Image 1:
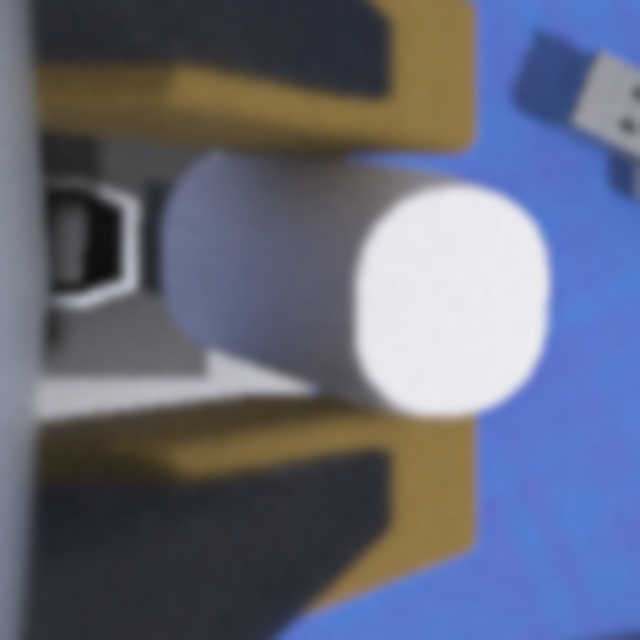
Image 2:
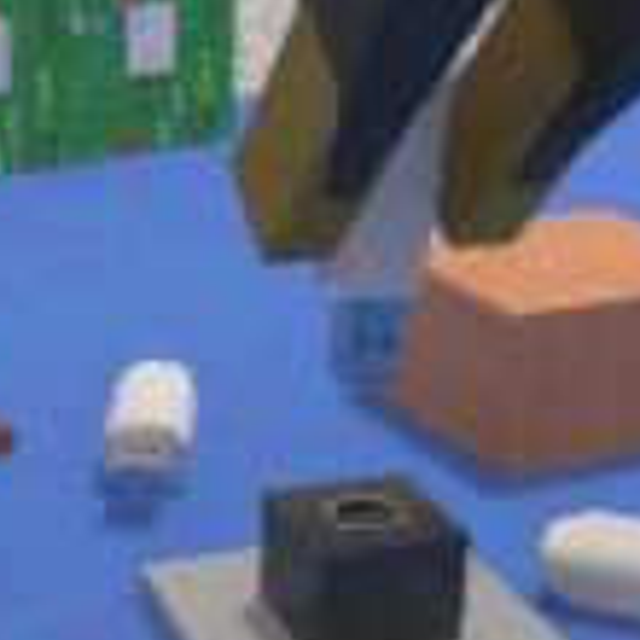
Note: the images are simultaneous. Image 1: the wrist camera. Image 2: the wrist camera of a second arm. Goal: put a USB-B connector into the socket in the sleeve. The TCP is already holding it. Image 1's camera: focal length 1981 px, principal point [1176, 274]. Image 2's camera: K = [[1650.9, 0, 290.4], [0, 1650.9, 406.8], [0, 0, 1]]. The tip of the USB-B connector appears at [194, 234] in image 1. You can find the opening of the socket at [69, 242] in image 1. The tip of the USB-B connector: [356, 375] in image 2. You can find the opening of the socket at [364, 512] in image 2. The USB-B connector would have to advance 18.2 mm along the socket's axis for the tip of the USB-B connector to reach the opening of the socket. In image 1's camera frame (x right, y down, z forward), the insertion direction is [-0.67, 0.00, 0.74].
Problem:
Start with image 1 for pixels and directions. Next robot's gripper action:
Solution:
Swing the USB-B connector's back end 3° to the left and 6° toward the top of the picture, pivoting on its tip. Shift the USB-B connector 3.9 mm to the left. Then push it straight in.
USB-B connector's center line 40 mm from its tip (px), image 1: [438, 297]
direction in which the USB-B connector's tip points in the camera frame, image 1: [-0.70, -0.11, 0.70]
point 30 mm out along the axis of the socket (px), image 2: [376, 299]
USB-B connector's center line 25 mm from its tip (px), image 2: [380, 189]
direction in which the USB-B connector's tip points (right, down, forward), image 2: [-0.11, 0.95, 0.28]
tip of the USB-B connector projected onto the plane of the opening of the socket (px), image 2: [349, 500]
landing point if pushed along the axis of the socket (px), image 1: [125, 238]
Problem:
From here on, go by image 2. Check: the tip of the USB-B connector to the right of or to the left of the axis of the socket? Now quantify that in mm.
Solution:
left, 2.1 mm
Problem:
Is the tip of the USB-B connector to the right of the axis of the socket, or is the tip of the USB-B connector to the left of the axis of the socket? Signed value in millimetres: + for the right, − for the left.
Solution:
-2.1
